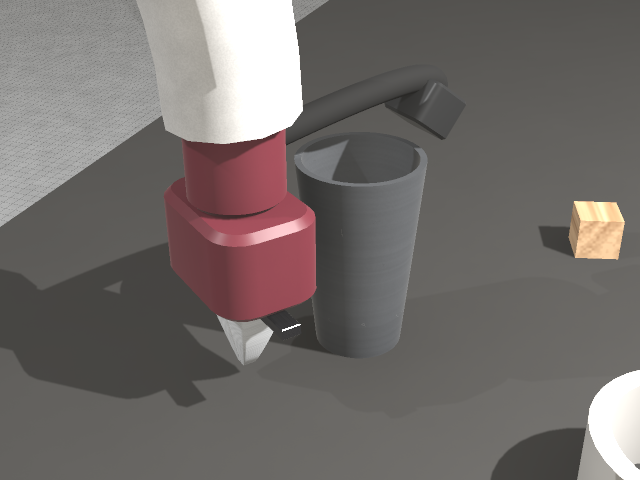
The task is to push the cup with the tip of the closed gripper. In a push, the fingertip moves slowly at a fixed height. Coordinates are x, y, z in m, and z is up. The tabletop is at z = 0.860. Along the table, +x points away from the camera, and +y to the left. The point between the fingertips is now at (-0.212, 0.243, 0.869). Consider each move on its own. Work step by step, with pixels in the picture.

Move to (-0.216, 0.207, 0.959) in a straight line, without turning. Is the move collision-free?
Path of the gripper's tip: (246, 361) to (312, 212)
Height above the table: 0.009 m to 0.099 m
After 0.036 m, the body of the gripper hits the cup at (298, 168).
Answer: No.

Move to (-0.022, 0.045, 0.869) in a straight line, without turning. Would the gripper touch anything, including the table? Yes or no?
Path of the gripper's tip: (246, 361) to (545, 196)
Height above the table: 0.009 m to 0.009 m
After 0.012 m, the body of the gripper hits the cup at (300, 181).
Answer: Yes
